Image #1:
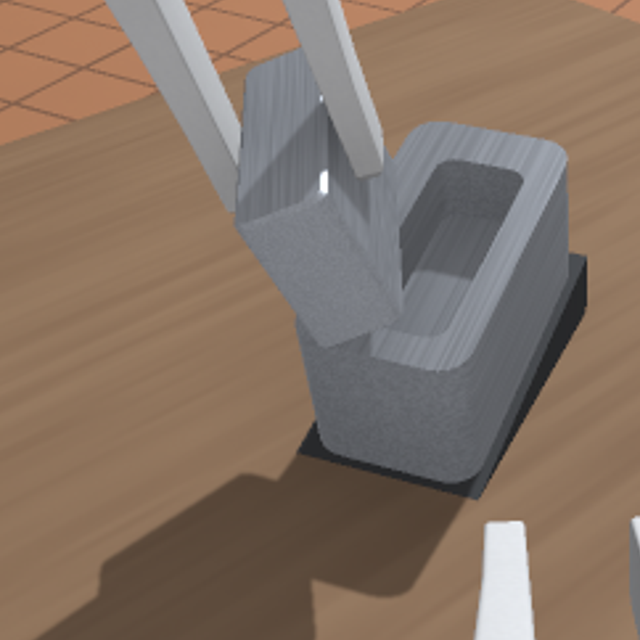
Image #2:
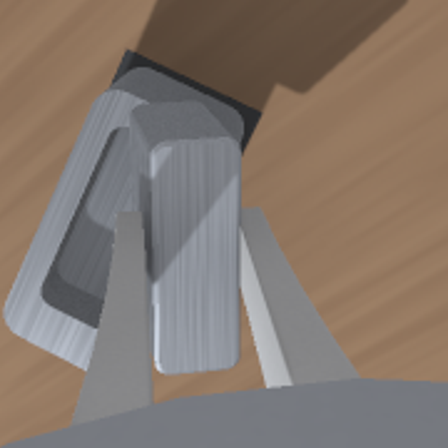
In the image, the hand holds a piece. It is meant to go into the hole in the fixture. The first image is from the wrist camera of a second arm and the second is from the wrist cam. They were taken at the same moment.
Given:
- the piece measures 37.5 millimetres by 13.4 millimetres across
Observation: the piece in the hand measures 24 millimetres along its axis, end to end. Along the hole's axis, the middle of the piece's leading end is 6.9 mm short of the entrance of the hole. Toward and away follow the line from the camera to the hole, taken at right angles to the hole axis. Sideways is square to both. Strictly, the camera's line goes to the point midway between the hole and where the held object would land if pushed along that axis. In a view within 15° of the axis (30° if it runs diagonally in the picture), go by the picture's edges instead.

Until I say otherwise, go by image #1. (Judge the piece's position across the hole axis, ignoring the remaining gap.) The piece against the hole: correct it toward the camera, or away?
away

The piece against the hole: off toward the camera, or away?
toward the camera

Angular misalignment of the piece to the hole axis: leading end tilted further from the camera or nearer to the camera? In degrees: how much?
Nearer, 3 degrees

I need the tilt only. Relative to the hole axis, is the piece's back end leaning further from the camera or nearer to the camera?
Further

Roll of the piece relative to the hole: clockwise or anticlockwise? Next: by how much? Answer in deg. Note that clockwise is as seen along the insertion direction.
Anticlockwise, 25 degrees

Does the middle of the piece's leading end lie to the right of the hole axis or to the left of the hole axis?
Left

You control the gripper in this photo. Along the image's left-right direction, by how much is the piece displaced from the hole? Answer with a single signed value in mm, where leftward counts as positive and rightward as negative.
+12.5 mm
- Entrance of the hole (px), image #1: (441, 242)
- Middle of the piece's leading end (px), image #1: (359, 251)
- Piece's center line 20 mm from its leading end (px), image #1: (296, 151)
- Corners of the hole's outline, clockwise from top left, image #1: (441, 156), (528, 172), (441, 341), (346, 319)
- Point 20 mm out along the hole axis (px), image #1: (431, 140)
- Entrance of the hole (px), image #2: (110, 230)
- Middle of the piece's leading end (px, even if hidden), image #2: (169, 205)
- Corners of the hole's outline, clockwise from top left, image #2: (115, 120), (191, 157), (106, 334), (35, 298)
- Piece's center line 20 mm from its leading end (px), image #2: (192, 249)
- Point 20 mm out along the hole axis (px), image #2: (85, 270)
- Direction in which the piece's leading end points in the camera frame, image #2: [-0.13, -0.23, 0.97]
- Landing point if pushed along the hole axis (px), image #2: (175, 193)
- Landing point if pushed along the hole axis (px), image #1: (365, 284)
